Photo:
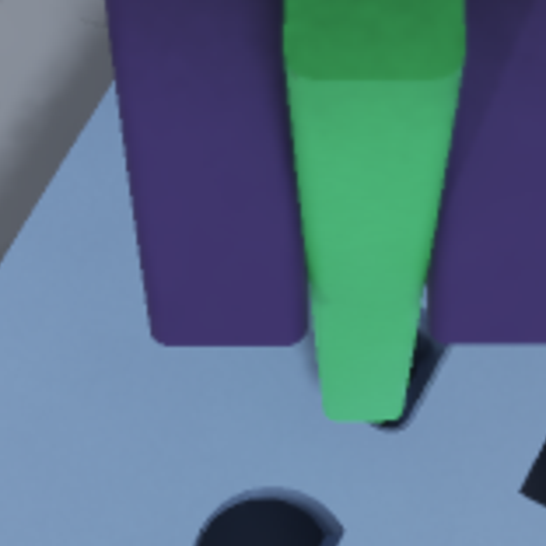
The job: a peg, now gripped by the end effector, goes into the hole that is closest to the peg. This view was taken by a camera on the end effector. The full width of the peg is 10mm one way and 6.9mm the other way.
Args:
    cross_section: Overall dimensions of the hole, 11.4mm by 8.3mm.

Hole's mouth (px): (389, 357)
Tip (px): (362, 364)
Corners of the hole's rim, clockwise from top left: (379, 281), (458, 325), (399, 435), (318, 390)
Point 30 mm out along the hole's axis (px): (435, 302)
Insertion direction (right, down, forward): [-0.11, 0.27, 0.96]

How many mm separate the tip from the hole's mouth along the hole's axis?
Can't tell exactly when looking along the axis: probably 0 to 13 mm. A side view would settle it.
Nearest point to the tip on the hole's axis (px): (395, 349)
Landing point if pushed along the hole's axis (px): (356, 371)
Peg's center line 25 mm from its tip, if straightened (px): (395, 318)

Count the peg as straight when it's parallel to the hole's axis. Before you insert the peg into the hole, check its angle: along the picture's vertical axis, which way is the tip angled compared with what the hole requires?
Down

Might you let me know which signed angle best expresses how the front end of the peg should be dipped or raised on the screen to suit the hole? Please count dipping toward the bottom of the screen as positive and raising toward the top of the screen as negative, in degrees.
-4°

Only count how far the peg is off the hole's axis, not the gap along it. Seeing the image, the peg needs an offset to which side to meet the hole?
The right

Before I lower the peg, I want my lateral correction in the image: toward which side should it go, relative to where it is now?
The right.

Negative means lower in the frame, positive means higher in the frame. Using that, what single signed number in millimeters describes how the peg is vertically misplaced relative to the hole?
-1.3 mm

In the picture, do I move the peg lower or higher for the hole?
Move it higher in the picture.

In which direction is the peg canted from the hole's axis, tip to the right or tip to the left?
Right

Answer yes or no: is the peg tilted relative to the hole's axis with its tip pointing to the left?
No

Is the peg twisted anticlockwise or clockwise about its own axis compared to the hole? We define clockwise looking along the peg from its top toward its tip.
Anticlockwise

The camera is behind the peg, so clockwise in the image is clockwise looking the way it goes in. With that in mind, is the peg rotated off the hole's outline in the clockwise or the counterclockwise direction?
It's rotated off in the counterclockwise direction.
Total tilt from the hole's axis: 7°
